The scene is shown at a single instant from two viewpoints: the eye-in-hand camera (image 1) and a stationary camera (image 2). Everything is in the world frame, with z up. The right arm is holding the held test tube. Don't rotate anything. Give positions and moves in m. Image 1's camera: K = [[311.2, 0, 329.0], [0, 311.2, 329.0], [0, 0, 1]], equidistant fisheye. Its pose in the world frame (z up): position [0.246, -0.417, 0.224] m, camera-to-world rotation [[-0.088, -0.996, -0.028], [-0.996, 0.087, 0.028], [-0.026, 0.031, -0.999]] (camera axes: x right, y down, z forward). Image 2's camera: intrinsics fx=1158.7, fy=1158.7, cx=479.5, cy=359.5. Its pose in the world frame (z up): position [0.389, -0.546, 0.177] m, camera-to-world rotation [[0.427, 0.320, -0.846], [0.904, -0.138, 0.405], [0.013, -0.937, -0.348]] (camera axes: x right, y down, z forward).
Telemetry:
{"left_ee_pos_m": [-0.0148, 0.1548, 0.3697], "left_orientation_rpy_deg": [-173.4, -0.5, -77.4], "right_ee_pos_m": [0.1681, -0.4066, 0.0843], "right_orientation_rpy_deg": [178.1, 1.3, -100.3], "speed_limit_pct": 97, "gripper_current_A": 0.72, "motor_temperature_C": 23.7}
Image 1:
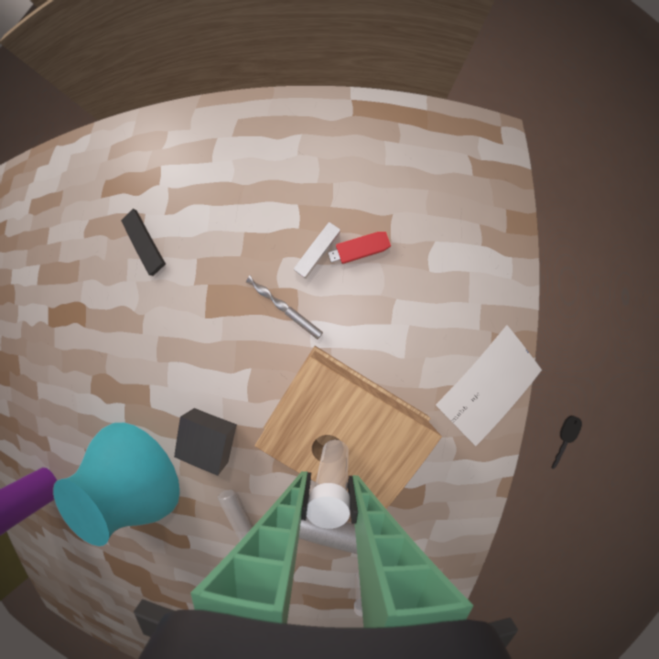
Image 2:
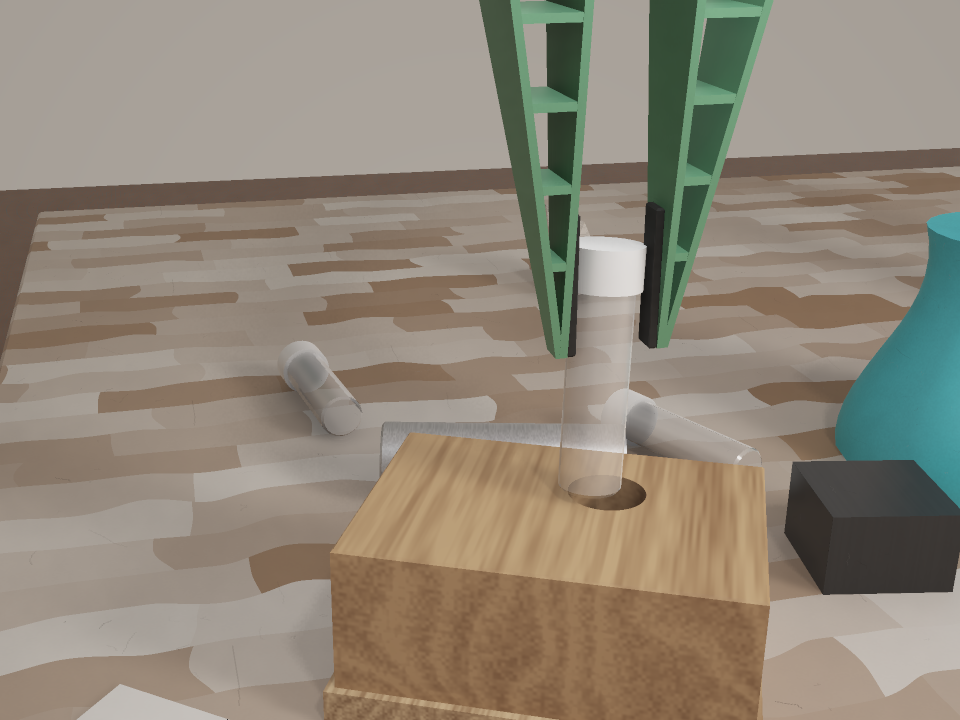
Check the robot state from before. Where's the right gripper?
[0.1681, -0.4066, 0.0843]

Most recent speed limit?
97%

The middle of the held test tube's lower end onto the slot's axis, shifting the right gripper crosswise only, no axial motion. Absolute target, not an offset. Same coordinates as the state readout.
[0.1684, -0.4015, 0.0843]
